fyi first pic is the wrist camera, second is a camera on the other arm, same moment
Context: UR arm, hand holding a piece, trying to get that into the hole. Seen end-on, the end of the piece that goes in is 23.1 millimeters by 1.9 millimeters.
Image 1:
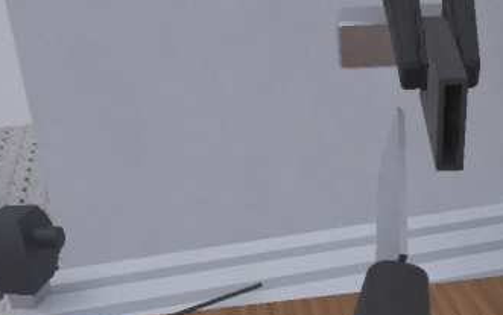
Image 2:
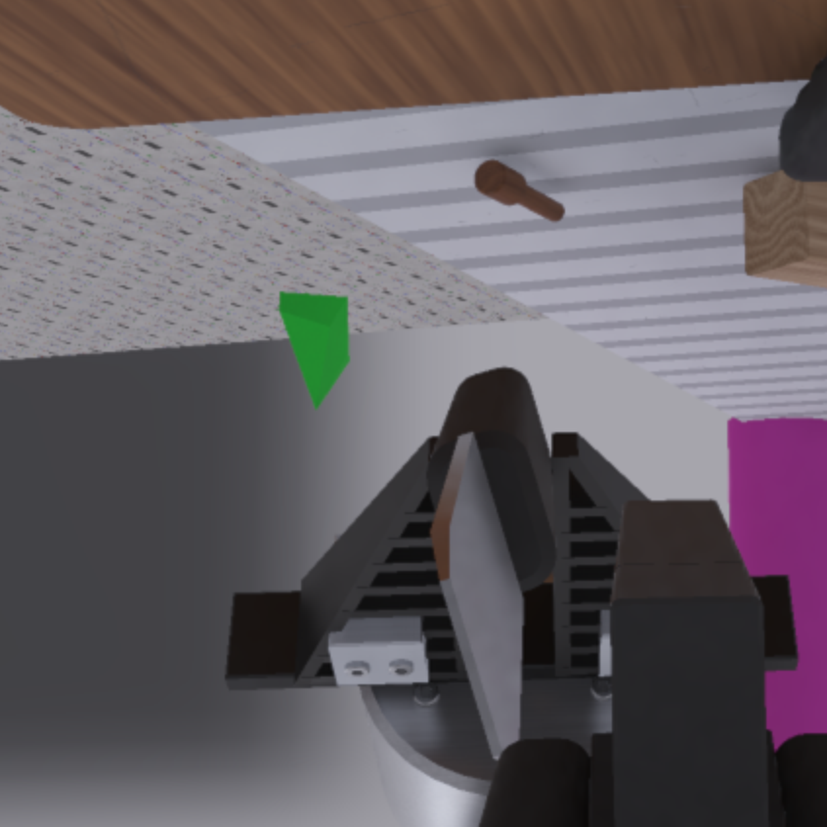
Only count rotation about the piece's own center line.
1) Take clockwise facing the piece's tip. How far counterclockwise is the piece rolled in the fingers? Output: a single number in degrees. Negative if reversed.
+15
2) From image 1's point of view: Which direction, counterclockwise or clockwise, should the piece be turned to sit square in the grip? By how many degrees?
15° counterclockwise
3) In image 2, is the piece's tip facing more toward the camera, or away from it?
Toward
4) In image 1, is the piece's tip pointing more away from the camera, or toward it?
Away
